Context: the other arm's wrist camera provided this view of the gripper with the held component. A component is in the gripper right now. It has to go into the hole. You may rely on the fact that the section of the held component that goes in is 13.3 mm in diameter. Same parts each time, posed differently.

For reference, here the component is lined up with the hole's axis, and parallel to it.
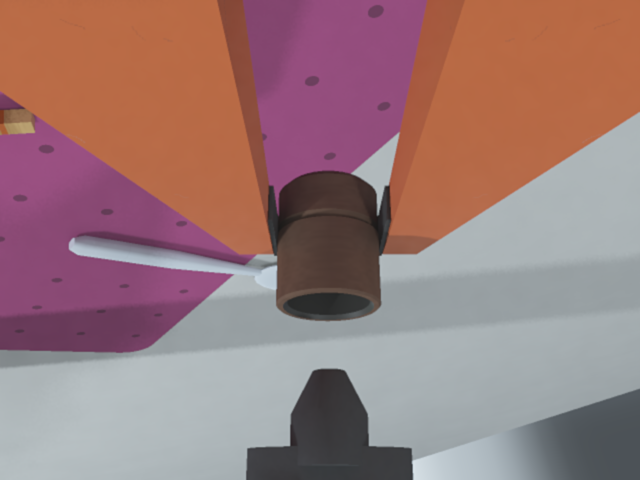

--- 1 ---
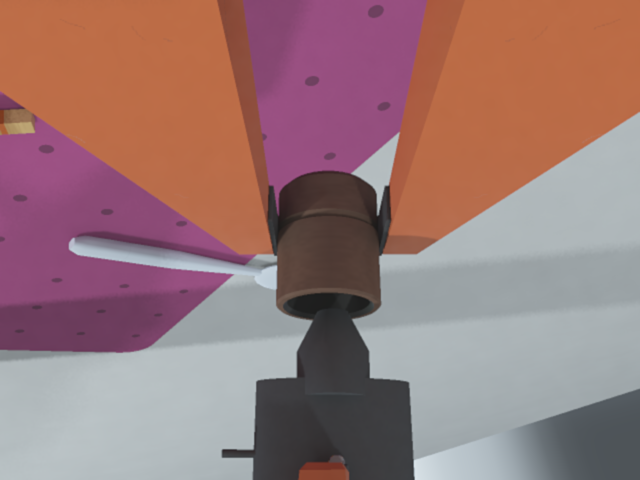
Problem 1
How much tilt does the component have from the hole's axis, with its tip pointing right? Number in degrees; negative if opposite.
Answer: 0

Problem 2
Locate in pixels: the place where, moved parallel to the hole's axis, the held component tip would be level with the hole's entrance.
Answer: (332, 312)

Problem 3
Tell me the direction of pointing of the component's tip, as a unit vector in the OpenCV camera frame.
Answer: [0.00, -0.92, 0.39]

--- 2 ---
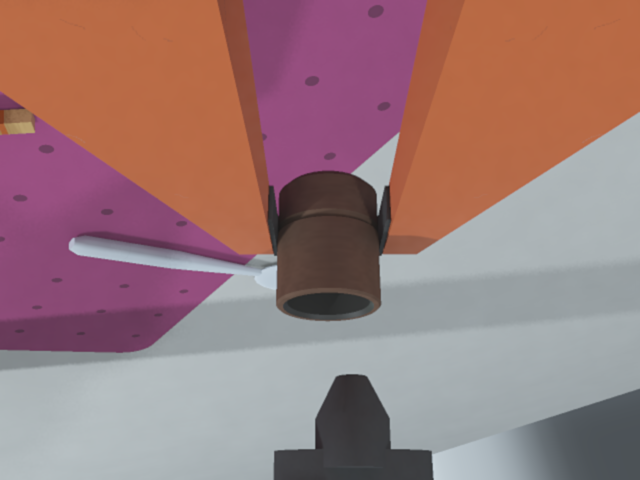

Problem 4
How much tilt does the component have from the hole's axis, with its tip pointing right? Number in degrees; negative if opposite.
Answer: 0

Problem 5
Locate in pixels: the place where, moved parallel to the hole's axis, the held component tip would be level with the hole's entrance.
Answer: (350, 315)

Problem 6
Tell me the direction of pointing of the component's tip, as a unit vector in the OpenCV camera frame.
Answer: [0.00, -0.92, 0.39]

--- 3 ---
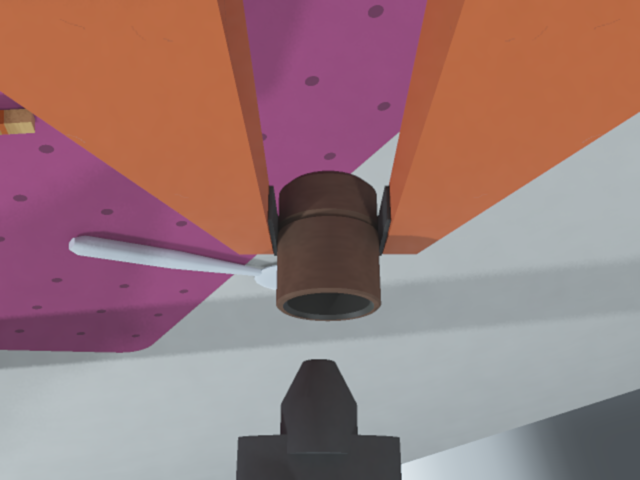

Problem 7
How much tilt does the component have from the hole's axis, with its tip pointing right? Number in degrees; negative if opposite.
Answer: 0

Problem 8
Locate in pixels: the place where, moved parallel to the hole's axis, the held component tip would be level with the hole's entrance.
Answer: (318, 309)

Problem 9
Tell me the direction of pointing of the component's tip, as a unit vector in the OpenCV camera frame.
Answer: [0.00, -0.92, 0.40]

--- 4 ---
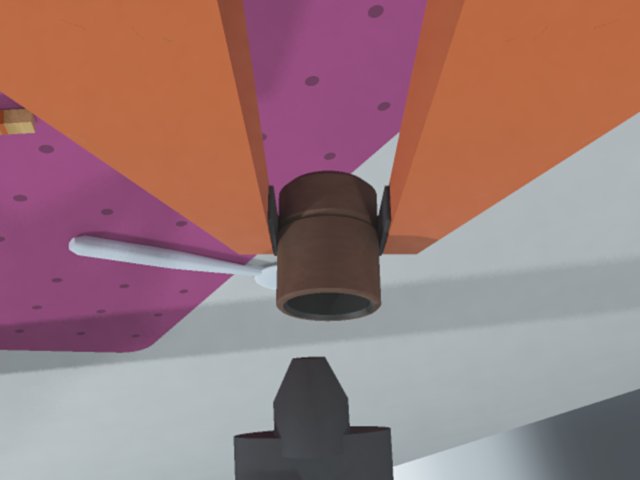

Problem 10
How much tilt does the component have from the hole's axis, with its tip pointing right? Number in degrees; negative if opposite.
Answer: -3

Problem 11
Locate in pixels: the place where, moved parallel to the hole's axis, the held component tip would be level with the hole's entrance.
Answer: (308, 307)

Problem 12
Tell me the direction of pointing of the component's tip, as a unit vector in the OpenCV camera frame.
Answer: [-0.05, -0.99, 0.11]

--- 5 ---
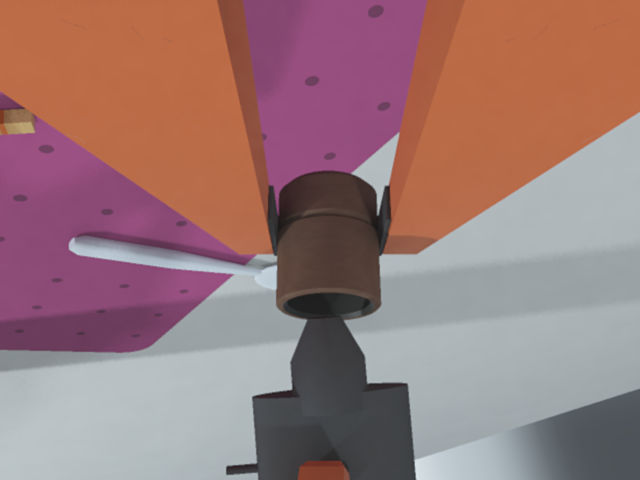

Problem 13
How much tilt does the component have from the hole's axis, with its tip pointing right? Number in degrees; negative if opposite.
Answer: -4

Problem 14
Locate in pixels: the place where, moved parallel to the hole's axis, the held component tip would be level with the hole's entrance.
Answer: (324, 302)

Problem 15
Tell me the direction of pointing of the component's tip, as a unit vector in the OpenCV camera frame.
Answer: [-0.08, -1.00, 0.05]

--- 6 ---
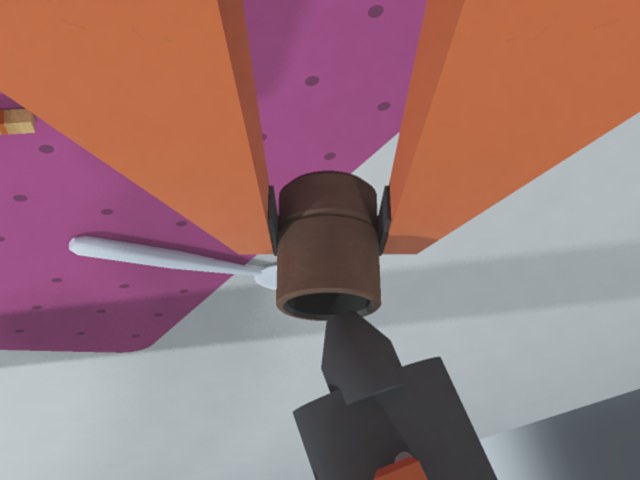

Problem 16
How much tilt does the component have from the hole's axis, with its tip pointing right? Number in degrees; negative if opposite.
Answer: -20

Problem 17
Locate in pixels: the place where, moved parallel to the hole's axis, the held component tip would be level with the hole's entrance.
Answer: (341, 306)

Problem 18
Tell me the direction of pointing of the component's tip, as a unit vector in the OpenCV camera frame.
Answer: [-0.34, -0.84, 0.43]

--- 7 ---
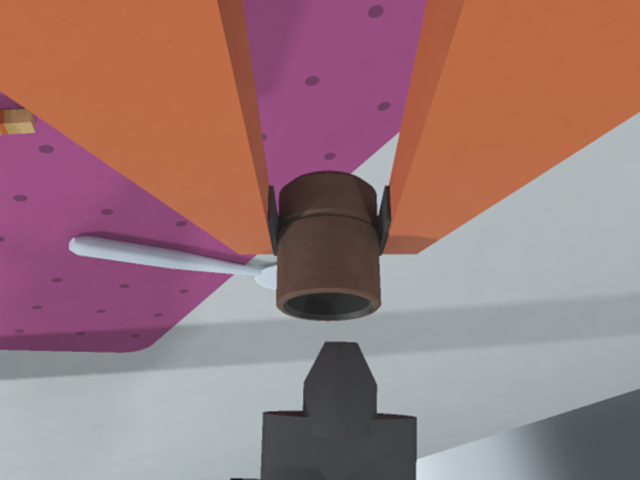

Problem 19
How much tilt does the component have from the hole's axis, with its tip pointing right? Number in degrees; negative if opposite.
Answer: 2

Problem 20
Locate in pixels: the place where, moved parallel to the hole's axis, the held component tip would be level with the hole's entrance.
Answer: (340, 309)

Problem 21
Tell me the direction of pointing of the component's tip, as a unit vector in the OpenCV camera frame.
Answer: [0.03, -0.99, 0.12]
